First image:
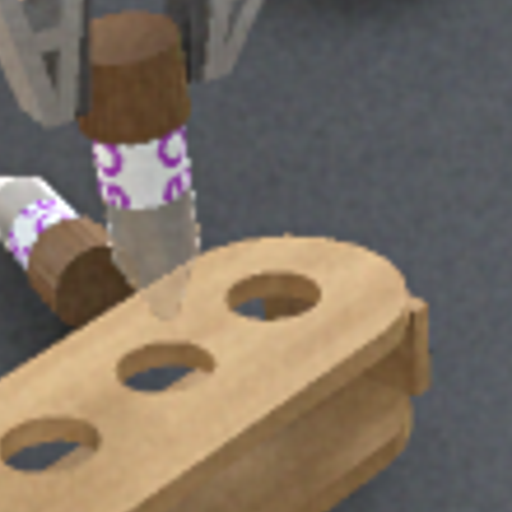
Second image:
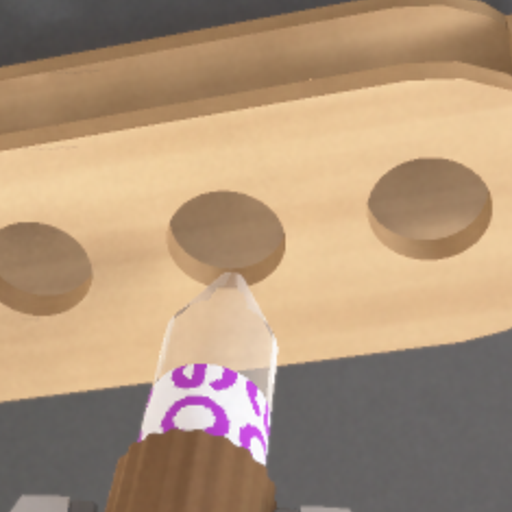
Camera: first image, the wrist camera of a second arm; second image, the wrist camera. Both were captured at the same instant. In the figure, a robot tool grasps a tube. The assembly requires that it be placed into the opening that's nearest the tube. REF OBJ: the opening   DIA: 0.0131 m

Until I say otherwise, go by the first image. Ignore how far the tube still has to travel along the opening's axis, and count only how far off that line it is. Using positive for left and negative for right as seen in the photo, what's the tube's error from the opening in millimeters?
-0.8 mm
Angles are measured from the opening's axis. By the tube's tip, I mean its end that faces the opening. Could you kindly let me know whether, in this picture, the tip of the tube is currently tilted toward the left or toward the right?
The tip is tilted toward the right.
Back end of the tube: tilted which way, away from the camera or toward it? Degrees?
Toward the camera, 2°
